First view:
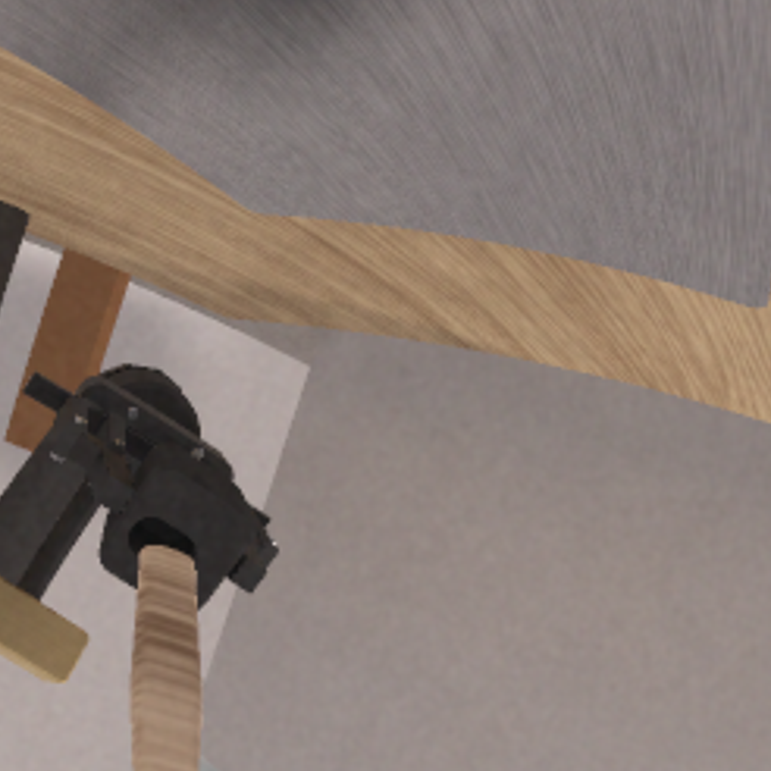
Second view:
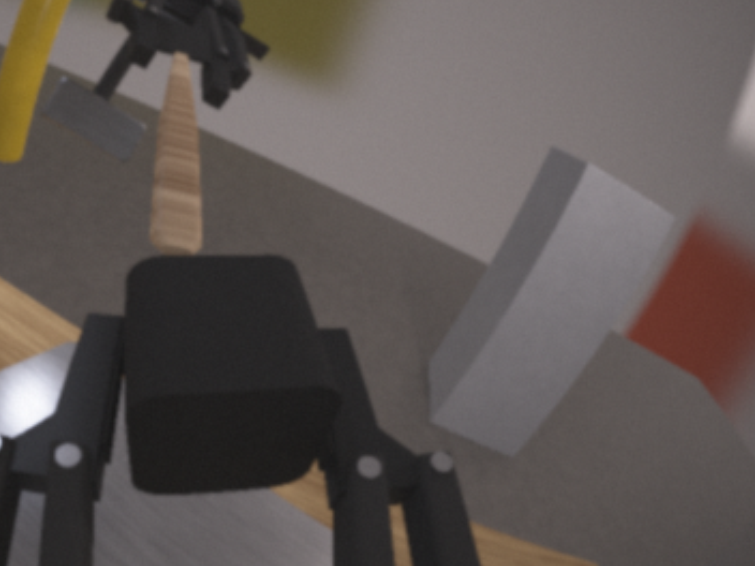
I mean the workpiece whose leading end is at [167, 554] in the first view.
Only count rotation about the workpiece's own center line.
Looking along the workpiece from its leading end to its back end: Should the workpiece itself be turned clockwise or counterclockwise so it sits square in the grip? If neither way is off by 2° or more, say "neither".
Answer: clockwise
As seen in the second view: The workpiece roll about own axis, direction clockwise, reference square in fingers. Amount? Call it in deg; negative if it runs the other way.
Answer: -15
